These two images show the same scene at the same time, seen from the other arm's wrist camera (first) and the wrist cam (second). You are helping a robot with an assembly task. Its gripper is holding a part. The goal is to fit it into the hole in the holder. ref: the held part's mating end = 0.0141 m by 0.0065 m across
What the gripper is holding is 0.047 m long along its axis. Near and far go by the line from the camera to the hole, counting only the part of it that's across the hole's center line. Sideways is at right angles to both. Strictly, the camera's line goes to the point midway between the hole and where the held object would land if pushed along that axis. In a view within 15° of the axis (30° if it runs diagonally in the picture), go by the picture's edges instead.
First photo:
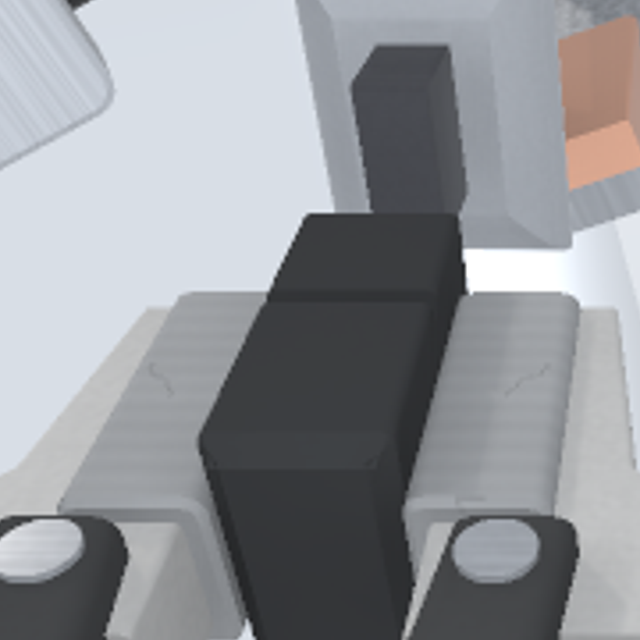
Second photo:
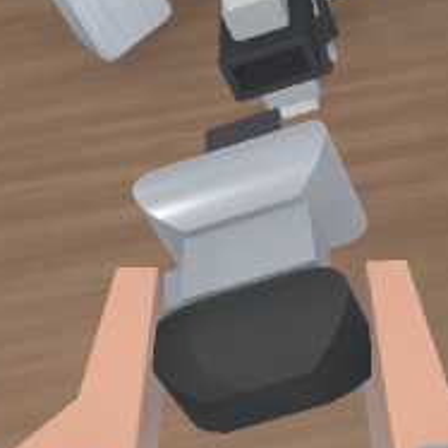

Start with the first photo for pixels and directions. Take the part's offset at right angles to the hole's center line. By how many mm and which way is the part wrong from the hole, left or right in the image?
4 mm left
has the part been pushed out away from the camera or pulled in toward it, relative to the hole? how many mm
pulled in toward the camera, 3 mm
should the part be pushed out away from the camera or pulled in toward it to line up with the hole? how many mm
pushed out away from the camera, 3 mm
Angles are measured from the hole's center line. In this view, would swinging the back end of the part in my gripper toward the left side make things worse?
No
